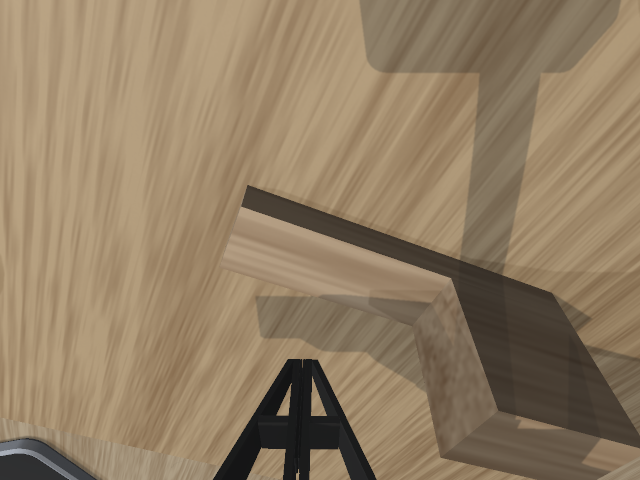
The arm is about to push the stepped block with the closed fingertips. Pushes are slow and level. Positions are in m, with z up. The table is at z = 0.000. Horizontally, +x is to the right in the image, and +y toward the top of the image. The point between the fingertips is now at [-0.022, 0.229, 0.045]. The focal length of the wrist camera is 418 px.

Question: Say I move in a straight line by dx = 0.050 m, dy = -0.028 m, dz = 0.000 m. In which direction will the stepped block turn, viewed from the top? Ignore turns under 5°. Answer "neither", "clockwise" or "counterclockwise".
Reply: counterclockwise

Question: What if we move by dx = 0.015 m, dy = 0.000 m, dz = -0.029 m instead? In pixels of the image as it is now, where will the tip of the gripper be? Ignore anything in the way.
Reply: [352, 292]

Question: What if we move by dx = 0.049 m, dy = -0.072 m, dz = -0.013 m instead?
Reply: [430, 449]

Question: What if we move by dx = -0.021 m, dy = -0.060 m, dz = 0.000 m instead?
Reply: [248, 467]

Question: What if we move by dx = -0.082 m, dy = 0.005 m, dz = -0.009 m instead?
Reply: [21, 327]

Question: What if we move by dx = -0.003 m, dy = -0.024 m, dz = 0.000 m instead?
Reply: [294, 413]

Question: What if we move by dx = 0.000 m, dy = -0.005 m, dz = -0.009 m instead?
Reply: [304, 353]
